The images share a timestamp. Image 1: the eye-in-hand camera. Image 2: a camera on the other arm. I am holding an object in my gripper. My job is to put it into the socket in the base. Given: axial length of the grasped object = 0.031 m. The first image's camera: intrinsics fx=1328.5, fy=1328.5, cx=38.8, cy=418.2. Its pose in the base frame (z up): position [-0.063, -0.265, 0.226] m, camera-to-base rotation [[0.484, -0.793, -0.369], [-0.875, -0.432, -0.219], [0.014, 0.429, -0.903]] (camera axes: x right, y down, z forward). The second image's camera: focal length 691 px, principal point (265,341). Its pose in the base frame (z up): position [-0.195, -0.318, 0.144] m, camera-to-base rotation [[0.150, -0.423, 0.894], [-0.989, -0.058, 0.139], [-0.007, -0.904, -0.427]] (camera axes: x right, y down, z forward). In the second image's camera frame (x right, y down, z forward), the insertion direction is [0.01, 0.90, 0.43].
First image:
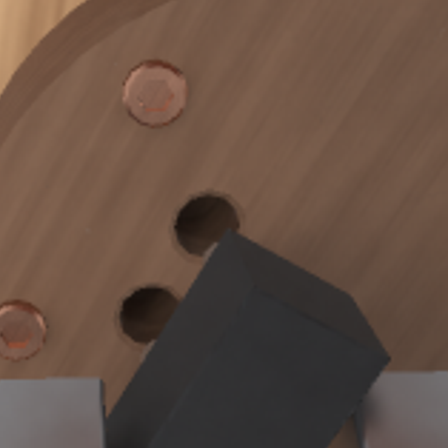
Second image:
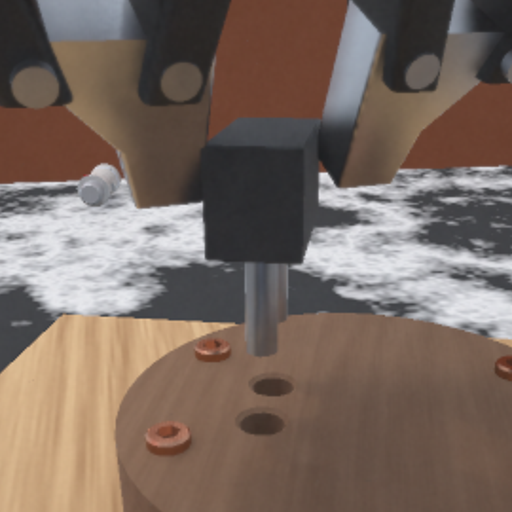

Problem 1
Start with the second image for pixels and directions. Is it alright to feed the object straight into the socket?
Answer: Yes. It's lined up and straight, so slide it straight in.
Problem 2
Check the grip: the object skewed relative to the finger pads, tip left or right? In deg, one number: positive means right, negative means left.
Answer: 0
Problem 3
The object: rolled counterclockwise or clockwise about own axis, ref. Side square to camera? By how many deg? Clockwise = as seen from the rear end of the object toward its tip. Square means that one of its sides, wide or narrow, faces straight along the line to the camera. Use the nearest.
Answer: 9° clockwise
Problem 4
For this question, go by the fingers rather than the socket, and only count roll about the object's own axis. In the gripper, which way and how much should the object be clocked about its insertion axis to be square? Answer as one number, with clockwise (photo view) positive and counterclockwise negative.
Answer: -30°
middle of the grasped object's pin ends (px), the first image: (193,311)
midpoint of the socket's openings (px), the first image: (179,274)
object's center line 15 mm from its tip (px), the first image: (212,370)
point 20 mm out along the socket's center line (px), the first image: (201,341)
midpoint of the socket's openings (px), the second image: (267,401)
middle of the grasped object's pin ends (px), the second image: (267,333)
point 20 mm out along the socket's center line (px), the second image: (267,287)
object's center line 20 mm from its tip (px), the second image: (267,208)
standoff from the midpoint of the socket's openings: 12 mm
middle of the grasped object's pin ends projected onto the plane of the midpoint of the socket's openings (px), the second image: (268,400)
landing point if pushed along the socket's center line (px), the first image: (180,271)
